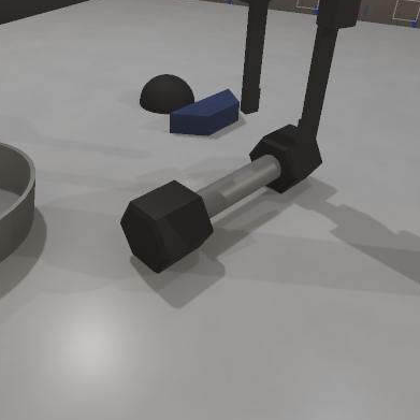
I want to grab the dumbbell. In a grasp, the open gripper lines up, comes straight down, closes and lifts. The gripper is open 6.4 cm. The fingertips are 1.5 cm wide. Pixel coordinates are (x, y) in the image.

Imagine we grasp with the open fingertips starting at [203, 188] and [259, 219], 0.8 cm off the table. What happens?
It's held firmly, and lifts cleanly.
